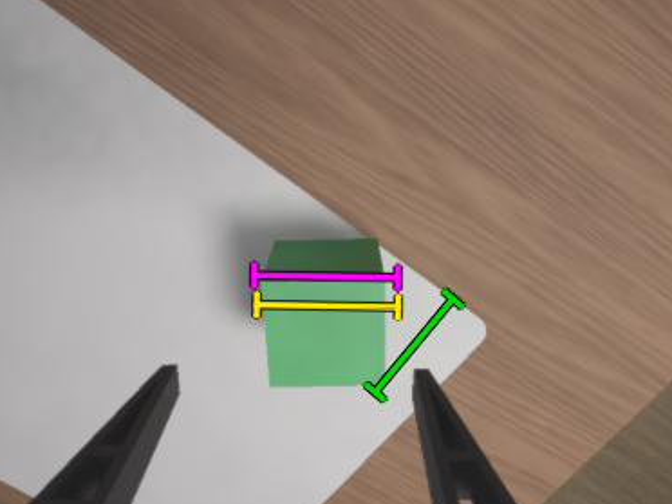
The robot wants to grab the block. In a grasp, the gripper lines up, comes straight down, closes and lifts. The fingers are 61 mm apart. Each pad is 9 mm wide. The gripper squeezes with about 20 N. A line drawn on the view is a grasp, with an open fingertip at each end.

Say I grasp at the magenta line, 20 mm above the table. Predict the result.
It's held firmly, and lifts cleanly.
